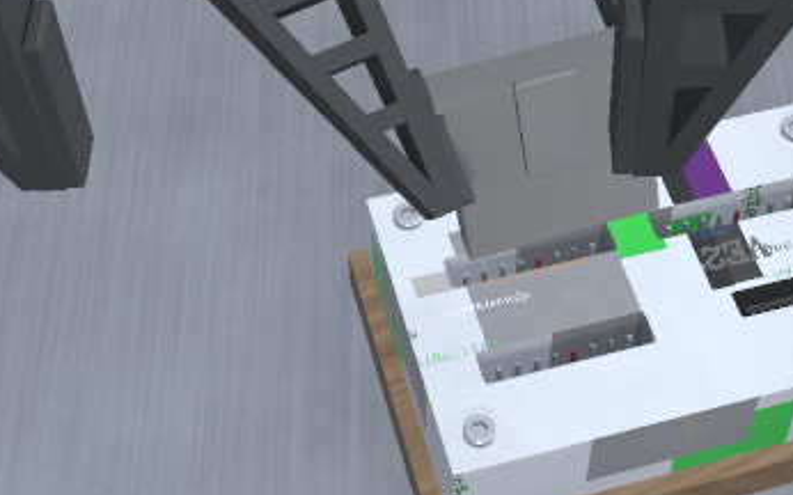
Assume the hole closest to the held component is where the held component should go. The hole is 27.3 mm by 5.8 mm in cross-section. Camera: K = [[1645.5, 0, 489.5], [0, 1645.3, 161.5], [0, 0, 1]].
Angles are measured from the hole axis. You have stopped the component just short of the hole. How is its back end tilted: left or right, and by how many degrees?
Left, 11°
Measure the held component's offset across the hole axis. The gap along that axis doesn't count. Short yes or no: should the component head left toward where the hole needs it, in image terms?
No
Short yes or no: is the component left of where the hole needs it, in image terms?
Yes
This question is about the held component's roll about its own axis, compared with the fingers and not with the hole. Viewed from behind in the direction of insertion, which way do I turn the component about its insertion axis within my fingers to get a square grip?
Anticlockwise
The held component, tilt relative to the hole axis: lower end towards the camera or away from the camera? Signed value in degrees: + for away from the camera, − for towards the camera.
-13
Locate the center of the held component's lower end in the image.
(560, 223)
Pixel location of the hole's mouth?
(565, 347)
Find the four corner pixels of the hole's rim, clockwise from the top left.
(474, 352), (643, 311), (656, 342), (485, 384)
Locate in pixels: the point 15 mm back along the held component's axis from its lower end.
(547, 137)
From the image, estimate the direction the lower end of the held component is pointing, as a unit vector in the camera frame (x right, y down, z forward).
[0.14, 0.78, 0.61]
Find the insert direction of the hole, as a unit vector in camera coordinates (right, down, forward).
[-0.03, 0.61, 0.79]
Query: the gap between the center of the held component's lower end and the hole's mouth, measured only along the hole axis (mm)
31.8
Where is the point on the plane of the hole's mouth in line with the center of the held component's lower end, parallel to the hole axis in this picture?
(548, 346)
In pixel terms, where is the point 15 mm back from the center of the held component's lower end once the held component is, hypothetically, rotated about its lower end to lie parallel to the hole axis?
(567, 155)
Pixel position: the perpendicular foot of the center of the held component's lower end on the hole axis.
(580, 224)
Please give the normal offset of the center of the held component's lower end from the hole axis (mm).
2.7
